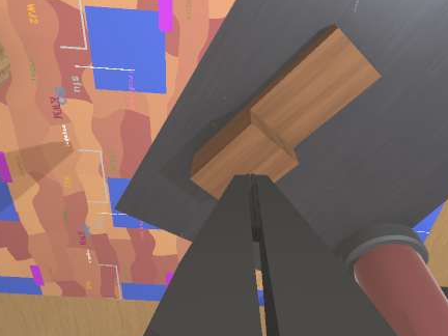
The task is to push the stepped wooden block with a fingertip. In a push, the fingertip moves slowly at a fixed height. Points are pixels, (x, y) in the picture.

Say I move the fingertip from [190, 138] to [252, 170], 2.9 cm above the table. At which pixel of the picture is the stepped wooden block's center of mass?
[262, 139]

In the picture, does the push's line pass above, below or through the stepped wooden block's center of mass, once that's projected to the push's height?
Below it

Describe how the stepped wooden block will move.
It slides, and turns counterclockwise by about 25° (seen from above).
